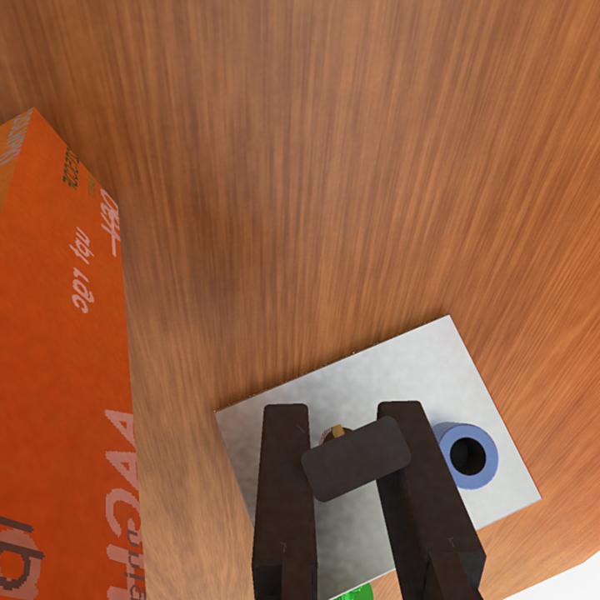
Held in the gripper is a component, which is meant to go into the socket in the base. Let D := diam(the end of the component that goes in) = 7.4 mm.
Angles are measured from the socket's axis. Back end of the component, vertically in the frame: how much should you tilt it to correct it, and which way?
2°, down
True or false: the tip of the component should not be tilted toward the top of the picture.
False
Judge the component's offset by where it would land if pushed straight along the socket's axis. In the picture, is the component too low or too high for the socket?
It's too high in the picture.
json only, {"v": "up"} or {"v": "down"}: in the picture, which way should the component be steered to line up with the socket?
{"v": "down"}
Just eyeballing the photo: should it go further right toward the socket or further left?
It should go further right.
